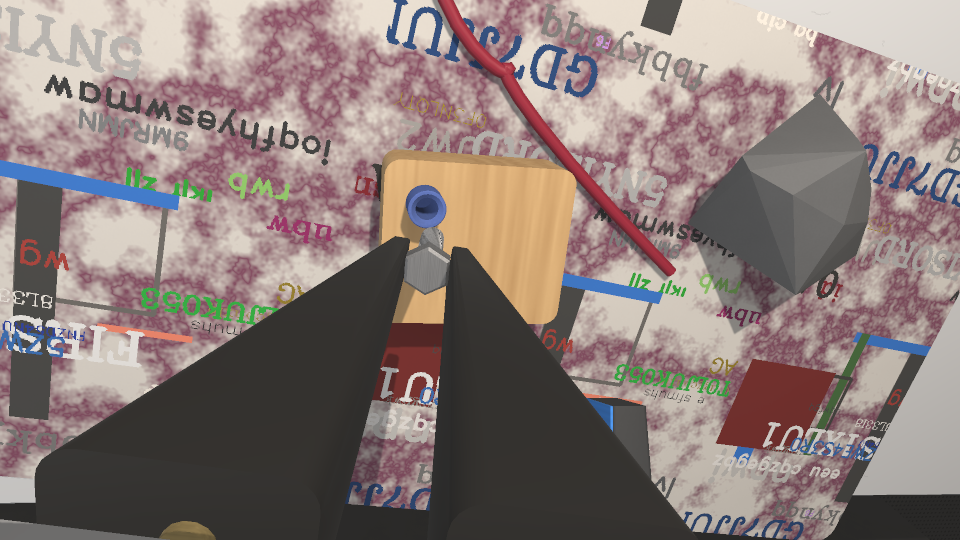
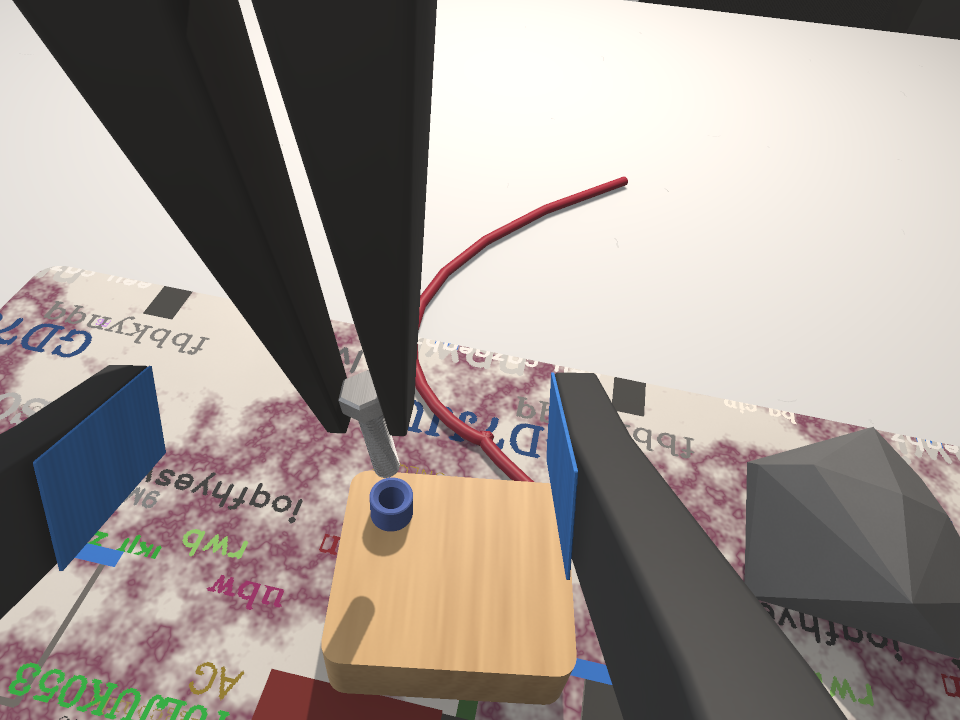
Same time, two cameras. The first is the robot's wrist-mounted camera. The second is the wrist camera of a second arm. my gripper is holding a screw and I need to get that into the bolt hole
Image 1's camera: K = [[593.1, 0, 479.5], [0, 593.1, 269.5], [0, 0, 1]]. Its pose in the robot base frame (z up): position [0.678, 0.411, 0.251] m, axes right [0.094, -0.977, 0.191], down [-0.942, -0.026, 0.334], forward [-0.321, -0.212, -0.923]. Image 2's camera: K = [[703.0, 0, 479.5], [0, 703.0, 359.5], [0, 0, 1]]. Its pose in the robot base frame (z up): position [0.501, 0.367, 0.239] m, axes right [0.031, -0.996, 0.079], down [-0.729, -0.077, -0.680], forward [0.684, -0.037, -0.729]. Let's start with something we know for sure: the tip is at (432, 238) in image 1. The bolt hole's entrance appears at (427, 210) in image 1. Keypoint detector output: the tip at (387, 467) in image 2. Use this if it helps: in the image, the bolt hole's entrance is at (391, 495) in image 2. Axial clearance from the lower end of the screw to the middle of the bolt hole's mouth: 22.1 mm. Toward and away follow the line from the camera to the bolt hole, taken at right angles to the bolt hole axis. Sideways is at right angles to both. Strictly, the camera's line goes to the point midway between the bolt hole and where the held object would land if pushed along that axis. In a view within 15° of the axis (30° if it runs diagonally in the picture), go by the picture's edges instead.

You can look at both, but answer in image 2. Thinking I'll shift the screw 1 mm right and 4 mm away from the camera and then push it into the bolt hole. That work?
Not yet. Swing the screw's tail end 9° right and 2° towards the camera, pivoting on its tip. Then make that move, and guide it straight in.
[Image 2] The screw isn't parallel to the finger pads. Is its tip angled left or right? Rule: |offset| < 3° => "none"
none
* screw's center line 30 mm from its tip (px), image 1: (427, 265)
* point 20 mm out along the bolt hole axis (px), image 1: (433, 224)
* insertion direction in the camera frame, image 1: [-0.19, -0.33, 0.92]
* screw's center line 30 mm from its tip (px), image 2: (367, 403)
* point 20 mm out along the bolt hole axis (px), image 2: (390, 460)
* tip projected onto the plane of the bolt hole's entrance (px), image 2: (388, 506)
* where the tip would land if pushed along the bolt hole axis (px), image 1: (425, 221)
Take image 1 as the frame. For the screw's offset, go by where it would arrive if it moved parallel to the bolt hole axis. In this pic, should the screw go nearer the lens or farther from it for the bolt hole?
Nearer
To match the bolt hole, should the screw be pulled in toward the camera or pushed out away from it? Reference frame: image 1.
Pulled in
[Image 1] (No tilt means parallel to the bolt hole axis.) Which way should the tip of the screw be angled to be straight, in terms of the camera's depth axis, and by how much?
Toward the camera, 5°
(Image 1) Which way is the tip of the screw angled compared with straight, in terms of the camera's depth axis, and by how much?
Away from the camera, 5°
